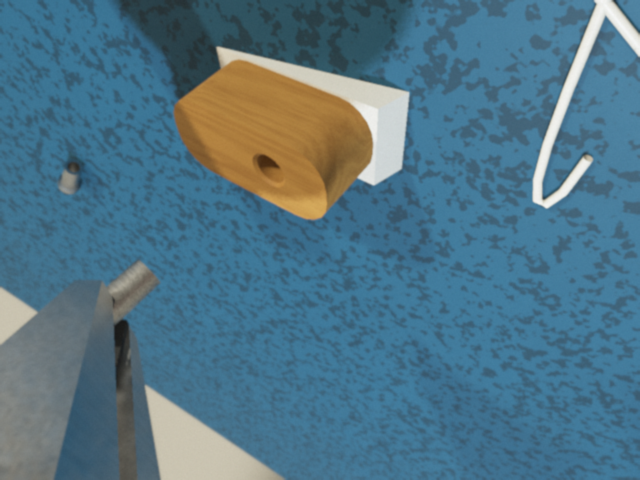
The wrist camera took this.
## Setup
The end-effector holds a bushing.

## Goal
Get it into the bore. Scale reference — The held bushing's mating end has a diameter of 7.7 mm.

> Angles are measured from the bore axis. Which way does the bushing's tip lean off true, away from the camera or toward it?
Toward
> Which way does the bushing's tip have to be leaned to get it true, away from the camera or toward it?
Away
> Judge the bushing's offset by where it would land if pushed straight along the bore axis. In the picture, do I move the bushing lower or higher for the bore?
Move it lower in the picture.
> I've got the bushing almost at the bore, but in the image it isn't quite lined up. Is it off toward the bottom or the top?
top
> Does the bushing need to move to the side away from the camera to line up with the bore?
No
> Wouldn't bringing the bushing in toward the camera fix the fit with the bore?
Yes
